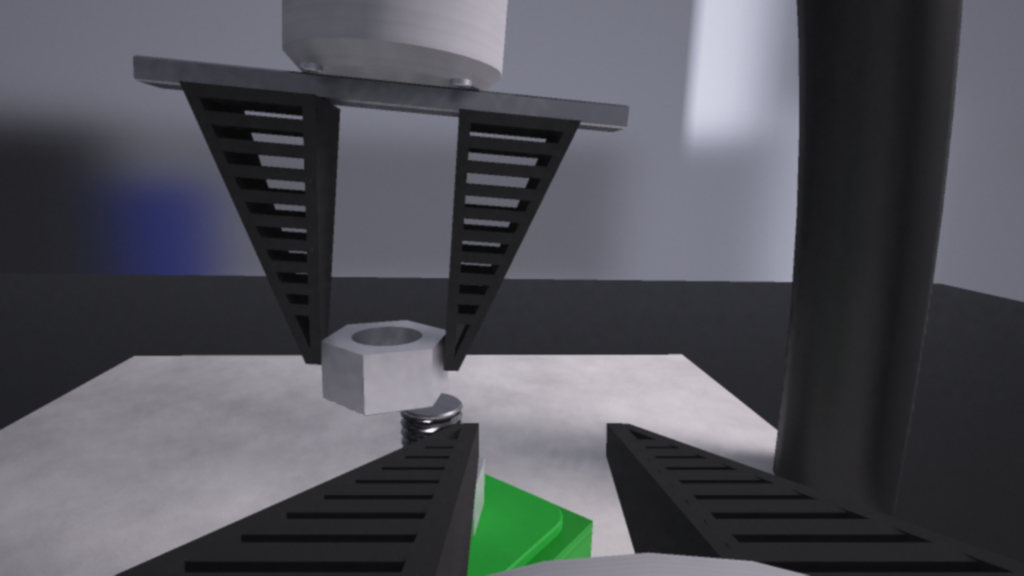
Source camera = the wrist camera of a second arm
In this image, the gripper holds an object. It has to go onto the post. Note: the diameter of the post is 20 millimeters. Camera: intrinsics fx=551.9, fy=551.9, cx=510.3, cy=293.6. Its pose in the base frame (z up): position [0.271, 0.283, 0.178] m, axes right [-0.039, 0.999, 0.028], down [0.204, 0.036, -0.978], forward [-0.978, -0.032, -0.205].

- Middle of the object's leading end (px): [388, 390]
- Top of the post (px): [431, 403]
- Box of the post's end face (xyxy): [403, 392, 460, 415]
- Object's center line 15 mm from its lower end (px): [387, 342]
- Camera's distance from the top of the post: 18.1 cm
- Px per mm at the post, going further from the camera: 1.3
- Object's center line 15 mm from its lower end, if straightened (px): [387, 342]
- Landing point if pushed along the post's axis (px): [388, 415]
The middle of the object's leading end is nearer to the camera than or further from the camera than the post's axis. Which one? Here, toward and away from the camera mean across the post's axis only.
Nearer
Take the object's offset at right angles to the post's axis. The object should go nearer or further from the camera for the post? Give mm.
Further, 8 mm.
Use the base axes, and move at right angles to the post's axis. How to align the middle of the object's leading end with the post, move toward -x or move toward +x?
-x
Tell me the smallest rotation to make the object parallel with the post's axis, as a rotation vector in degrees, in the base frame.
[0, 0, 0]
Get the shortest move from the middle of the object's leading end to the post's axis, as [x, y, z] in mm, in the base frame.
[-10.6, 11.1, 0.0]
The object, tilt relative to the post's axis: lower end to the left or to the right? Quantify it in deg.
0 deg
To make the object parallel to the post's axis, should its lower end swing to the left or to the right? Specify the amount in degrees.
0 deg
